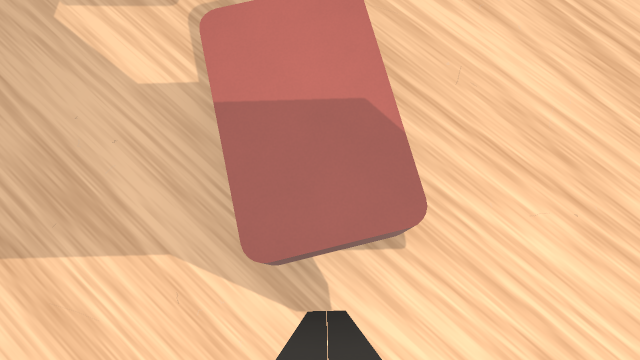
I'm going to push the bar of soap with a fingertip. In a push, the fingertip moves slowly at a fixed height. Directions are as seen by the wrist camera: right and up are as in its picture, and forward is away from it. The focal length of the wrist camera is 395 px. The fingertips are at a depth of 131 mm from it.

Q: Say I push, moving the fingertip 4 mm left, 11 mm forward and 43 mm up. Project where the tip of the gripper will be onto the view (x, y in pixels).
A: (315, 189)

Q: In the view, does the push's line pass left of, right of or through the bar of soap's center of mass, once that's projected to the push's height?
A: Through it

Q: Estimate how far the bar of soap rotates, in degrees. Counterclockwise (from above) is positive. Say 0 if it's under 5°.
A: 0
